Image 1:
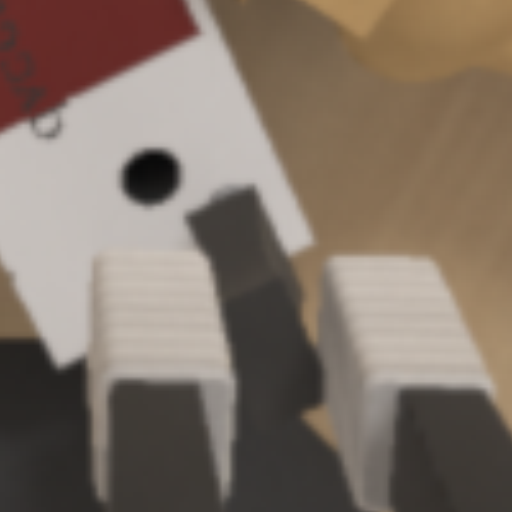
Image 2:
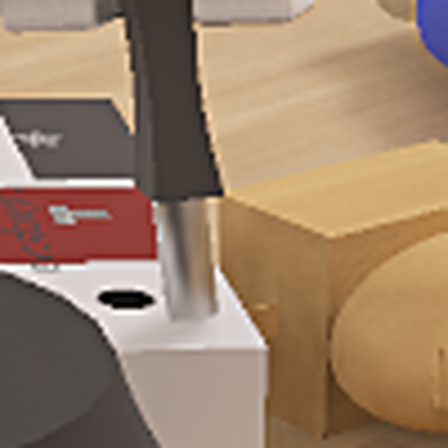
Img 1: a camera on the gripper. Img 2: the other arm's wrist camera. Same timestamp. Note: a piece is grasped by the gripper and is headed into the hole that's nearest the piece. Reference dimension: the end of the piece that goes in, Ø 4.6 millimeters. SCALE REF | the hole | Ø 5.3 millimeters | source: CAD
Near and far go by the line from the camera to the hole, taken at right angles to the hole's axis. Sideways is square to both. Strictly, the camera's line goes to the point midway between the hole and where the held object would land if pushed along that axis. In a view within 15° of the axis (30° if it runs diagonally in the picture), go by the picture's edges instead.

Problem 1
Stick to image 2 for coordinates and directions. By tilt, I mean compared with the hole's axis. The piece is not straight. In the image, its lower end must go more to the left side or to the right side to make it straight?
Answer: left
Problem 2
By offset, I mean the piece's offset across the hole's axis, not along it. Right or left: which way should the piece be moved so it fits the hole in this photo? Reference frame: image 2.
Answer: left
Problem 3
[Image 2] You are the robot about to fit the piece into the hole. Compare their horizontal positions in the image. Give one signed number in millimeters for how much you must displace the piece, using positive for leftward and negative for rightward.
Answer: +5.9 mm
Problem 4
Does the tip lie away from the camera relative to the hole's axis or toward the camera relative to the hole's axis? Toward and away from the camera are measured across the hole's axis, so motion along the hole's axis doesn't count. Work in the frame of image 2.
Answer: Toward
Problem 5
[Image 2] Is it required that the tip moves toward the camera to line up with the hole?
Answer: No
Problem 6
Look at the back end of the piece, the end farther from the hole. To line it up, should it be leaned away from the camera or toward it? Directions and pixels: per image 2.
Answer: Toward it
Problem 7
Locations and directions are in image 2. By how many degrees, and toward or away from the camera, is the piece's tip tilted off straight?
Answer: 8 degrees, toward the camera.
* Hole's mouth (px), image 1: (151,177)
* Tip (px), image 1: (232,209)
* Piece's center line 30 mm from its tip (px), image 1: (268,348)
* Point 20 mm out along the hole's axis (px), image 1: (206,286)
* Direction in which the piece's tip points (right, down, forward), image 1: [-0.04, -0.32, 0.95]
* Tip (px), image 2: (193,314)
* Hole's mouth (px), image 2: (126,299)
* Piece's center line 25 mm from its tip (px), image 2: (158,20)
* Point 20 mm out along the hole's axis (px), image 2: (125,75)
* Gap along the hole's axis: 0.06 cm
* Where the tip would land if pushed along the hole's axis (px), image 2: (193,320)
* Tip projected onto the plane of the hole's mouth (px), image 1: (231,207)
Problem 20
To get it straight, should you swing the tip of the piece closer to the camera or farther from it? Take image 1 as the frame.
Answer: closer
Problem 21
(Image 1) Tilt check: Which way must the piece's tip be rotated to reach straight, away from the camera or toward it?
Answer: The tip must be rotated 9° toward the camera.
